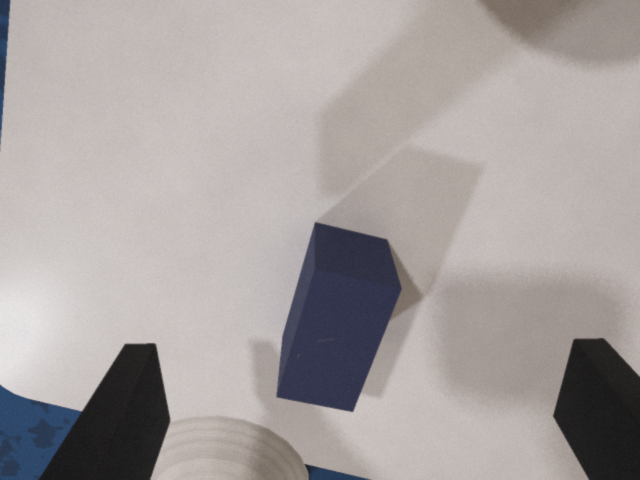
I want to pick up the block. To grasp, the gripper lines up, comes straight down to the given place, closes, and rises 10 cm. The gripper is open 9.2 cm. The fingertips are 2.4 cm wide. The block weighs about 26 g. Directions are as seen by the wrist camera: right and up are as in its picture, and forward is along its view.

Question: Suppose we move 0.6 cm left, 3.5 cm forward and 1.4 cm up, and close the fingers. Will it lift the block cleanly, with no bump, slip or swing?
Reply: Yes.
